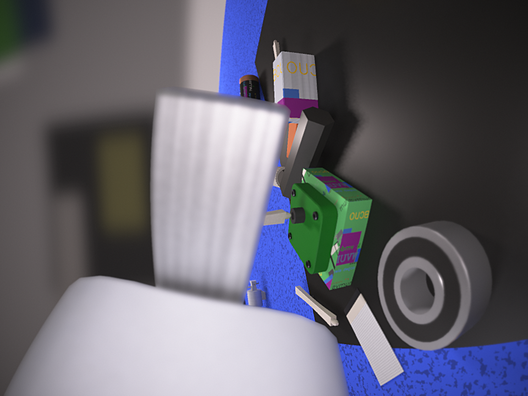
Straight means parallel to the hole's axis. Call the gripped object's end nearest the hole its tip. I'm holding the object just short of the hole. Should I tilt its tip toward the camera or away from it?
Toward the camera.
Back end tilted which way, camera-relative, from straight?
Toward the camera.
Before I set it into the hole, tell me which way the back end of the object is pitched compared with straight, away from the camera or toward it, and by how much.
Toward the camera by 19°
